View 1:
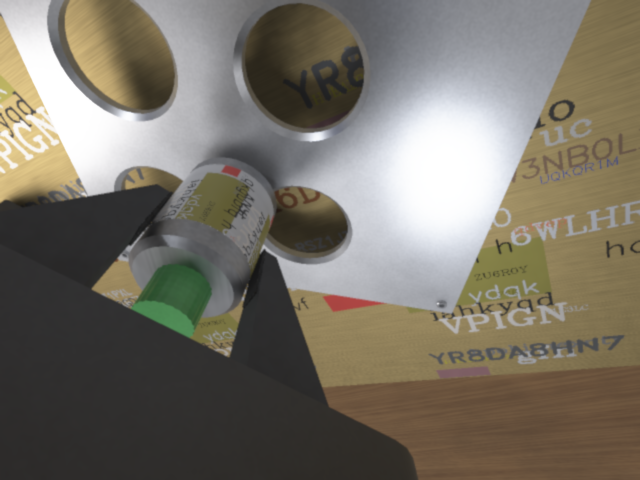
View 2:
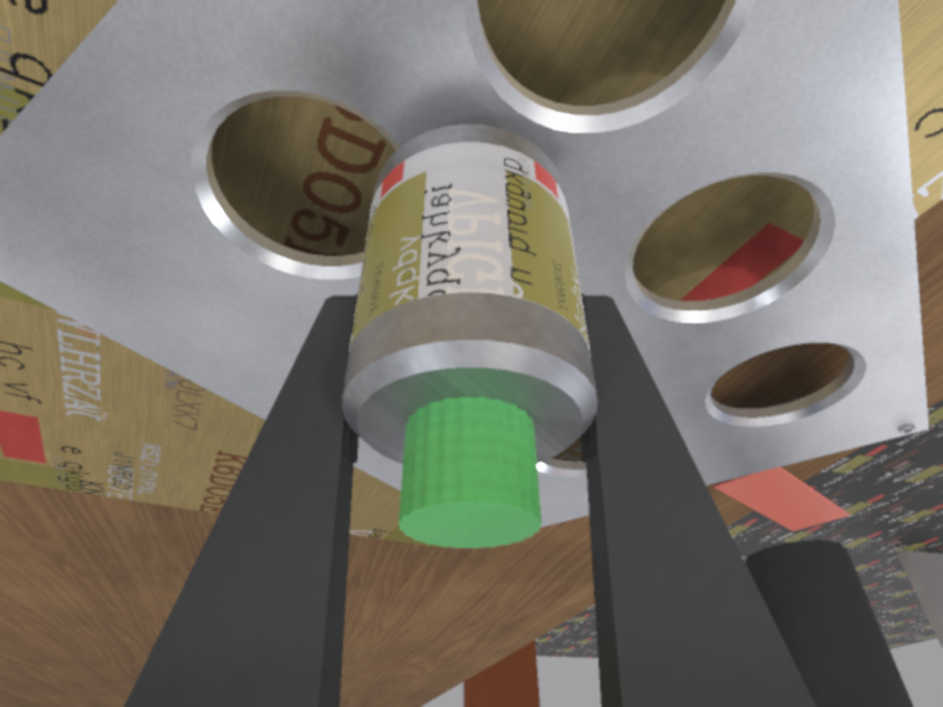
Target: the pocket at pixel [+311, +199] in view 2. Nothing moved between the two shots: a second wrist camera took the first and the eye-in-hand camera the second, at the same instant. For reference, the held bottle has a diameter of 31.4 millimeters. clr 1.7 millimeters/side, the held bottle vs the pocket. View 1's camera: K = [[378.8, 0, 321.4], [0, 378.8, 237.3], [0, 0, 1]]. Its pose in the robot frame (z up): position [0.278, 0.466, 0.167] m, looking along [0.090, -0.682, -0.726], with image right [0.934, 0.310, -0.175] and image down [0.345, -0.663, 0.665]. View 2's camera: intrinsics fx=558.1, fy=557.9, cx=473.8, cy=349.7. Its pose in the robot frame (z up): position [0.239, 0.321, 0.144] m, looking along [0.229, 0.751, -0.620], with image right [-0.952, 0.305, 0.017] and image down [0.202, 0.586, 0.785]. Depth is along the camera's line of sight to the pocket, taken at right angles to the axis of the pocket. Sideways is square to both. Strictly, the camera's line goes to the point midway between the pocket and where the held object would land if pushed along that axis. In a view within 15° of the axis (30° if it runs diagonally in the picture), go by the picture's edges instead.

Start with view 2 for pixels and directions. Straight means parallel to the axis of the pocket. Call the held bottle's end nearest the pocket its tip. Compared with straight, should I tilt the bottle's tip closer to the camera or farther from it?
Farther from the camera.
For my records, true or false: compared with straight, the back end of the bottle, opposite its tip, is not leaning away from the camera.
False
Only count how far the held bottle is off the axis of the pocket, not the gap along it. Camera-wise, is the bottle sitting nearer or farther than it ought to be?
nearer
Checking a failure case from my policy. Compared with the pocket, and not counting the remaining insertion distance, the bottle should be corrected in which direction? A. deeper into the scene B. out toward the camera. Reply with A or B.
A
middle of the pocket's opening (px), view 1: (301, 228)
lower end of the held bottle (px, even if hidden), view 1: (233, 194)
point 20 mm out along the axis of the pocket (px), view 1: (288, 267)
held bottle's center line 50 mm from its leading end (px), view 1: (170, 307)
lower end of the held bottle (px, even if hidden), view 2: (469, 202)
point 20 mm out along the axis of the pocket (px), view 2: (289, 281)
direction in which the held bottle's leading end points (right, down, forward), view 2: [-0.01, -0.81, 0.59]
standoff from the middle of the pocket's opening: 3 mm
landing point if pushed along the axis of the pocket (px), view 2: (469, 191)
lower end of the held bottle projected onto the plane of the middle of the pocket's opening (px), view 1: (237, 189)
